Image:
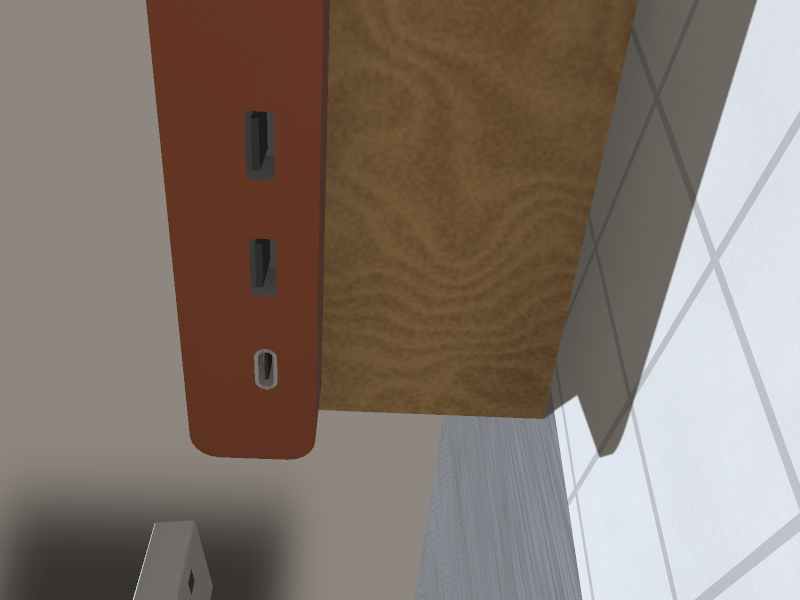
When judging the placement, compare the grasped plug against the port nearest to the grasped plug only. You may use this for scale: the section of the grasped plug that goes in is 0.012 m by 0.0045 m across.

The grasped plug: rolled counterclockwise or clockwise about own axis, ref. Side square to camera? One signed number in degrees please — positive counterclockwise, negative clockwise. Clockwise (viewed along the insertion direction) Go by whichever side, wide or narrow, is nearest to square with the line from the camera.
19
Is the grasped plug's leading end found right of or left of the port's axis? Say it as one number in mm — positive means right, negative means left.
0
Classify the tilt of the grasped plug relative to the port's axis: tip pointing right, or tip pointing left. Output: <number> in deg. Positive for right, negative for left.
-2
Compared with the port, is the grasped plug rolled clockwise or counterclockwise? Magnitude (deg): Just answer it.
6° counterclockwise
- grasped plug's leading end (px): [185, 554]
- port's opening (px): [263, 268]
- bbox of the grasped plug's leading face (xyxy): [154, 518, 213, 588]
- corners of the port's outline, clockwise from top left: [248, 238], [275, 239], [276, 296], [250, 295]
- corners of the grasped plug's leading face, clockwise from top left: [154, 520], [195, 518], [213, 586], [175, 588]
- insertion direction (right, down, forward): [-0.02, -0.53, 0.85]
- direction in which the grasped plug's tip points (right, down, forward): [-0.05, -0.55, 0.83]
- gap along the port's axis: 67 mm
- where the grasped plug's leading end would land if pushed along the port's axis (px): [261, 268]
